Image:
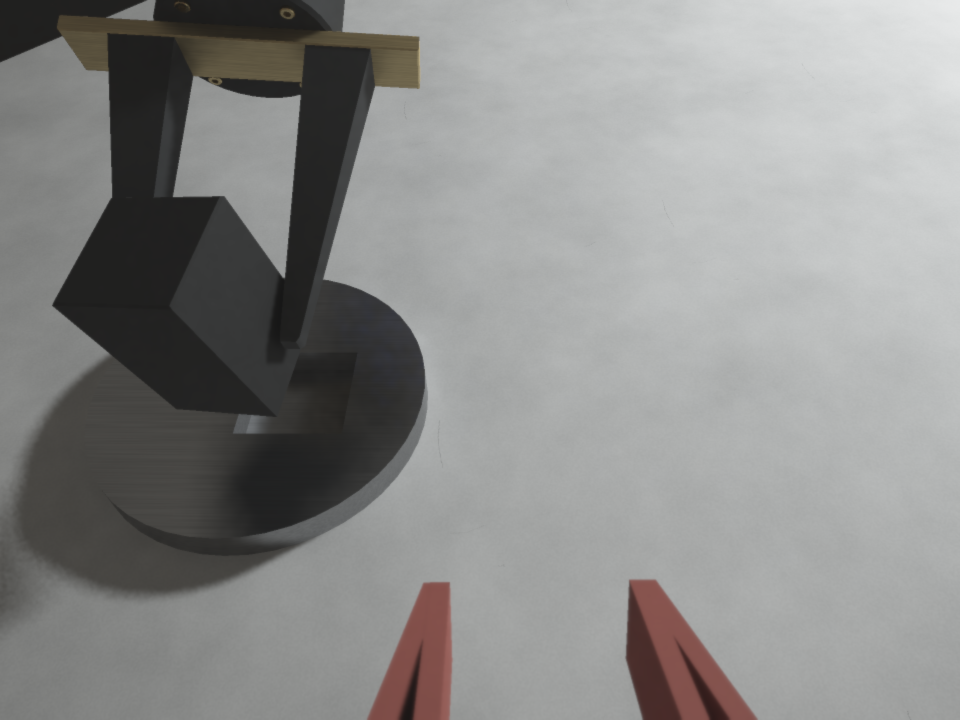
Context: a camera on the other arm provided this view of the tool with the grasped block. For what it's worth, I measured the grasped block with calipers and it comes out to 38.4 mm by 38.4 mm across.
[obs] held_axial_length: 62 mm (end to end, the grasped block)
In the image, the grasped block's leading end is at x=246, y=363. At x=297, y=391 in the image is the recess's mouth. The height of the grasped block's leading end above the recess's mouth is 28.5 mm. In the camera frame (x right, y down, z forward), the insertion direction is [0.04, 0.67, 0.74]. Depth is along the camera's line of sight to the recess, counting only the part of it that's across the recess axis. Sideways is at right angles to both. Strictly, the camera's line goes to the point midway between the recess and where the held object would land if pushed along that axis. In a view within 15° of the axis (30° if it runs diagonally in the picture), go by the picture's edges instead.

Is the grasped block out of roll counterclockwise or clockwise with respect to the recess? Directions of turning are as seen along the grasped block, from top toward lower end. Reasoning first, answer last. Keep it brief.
Across its lower end, its midline runs from x=227, y=412 to x=263, y=319
Matched to the recess, that would run from x=236, y=412 to x=255, y=319
So it's rolled about 10° clockwise
Answer: clockwise

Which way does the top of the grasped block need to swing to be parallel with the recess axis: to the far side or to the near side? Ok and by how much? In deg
far side, 5°

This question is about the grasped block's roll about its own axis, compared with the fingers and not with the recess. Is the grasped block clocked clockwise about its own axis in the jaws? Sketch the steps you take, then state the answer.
Across its lower end, its midline runs from x=227, y=412 to x=263, y=319
Square in the fingers, that would run from x=236, y=411 to x=254, y=319
So it's rolled about 10° clockwise
Answer: yes

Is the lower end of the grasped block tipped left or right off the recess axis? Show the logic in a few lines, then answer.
Lower end at x=246, y=363
50 mm back along its center line: x=163, y=274
If it were straight, that would be at x=200, y=249
The difference has a component of 43.4 px left
At about 3.63 px/mm, that's 43.4 / 3.63 = 12.0 mm
Its top leans asin(12.0 / 50) = 14° that way, so its lower end points right
Answer: right

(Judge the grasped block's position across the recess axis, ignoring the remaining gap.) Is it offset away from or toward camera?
Toward

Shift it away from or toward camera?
Away
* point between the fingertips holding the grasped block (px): x=212, y=342
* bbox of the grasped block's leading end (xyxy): [180, 317, 310, 415]
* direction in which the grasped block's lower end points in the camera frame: [0.22, 0.51, 0.83]
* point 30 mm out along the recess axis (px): x=279, y=336
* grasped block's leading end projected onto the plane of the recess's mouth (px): x=266, y=415
